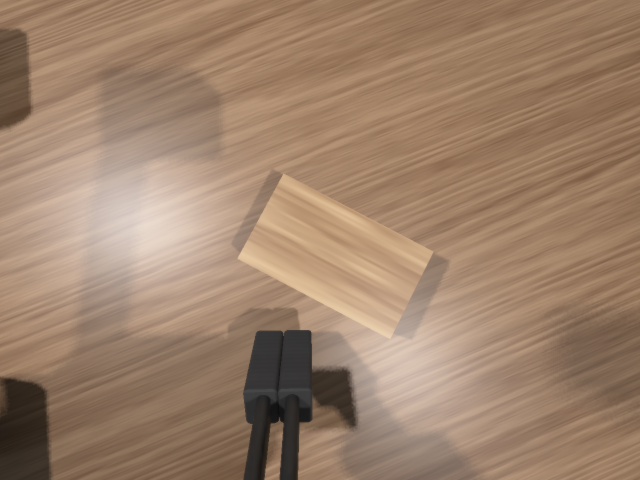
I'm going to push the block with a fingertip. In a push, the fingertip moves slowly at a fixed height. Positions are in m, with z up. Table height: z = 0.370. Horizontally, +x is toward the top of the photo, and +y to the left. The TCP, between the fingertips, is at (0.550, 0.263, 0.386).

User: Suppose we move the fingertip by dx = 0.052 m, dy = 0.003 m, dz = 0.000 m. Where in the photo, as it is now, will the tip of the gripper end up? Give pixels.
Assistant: (276, 200)

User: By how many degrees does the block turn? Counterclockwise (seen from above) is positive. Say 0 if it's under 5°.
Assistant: -43

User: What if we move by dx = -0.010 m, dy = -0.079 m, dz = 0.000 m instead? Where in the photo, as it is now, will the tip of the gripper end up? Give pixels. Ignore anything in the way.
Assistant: (505, 371)
